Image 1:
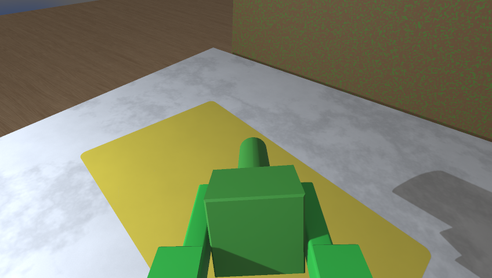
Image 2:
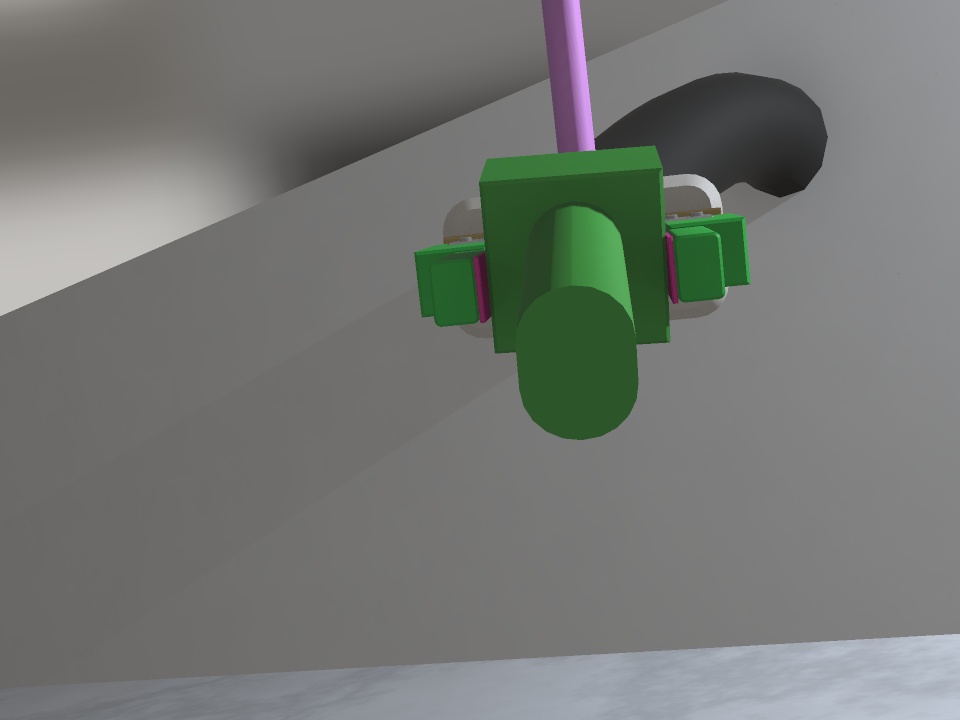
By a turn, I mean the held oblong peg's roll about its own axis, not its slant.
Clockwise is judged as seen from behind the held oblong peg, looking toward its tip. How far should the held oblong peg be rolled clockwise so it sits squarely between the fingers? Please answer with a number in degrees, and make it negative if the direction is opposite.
2
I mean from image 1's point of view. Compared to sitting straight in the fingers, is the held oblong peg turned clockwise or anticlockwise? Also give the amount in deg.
2° anticlockwise
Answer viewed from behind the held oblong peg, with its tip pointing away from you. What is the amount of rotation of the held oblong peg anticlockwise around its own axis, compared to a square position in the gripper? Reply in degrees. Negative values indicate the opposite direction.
2
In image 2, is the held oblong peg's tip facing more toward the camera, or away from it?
toward
